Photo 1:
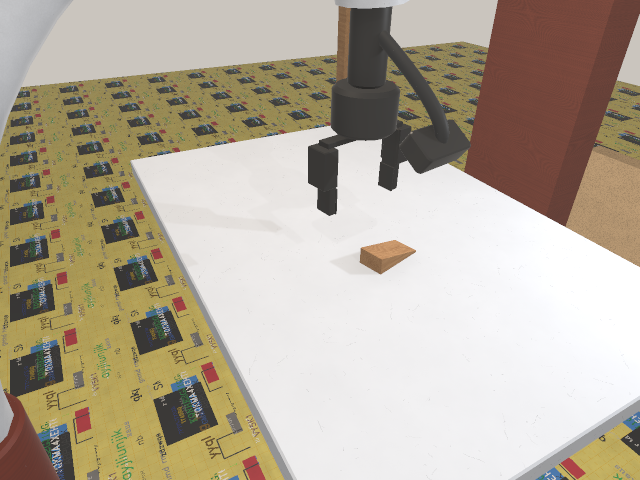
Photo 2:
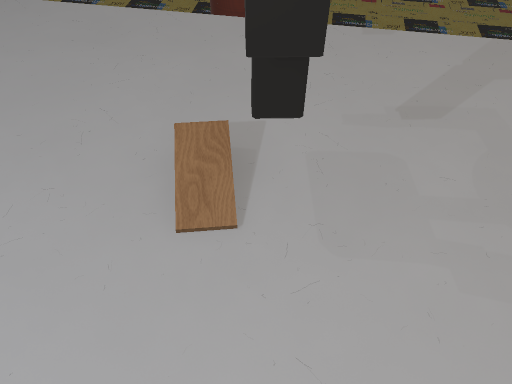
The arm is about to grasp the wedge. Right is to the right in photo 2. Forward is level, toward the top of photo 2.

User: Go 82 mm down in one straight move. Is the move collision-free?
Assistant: No
